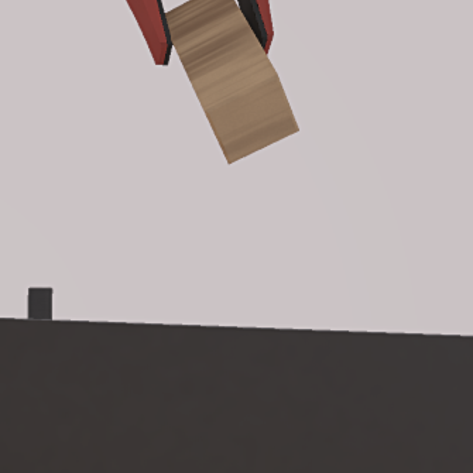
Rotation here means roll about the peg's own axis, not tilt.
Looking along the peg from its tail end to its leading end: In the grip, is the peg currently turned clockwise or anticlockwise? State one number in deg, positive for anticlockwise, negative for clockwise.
-28
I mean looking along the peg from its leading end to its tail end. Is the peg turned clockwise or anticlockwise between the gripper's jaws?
anticlockwise
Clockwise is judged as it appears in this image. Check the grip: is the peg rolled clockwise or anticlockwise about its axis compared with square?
anticlockwise
